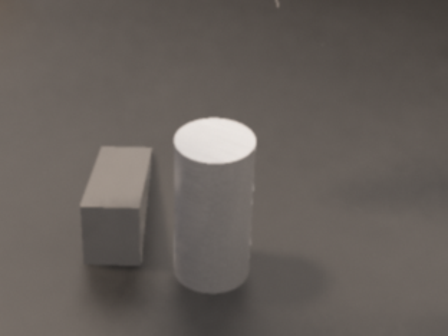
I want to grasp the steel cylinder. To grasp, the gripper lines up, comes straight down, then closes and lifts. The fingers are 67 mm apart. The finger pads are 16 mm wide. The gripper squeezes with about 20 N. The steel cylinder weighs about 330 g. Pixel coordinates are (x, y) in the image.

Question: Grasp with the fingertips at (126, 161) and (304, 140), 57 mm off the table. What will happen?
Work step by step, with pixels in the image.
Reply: Way in: clear.
The fingers overlap it by 4 mm from their tips.
Width at the pads: 29 mm
Once gripped, the pads press on it head-on.
Weight: about 330 g
Center of mass: (213, 207), 1 mm horizontally from the middle of where it's gripped
The pads can hold that.
Answer: It's held firmly, and lifts cleanly.
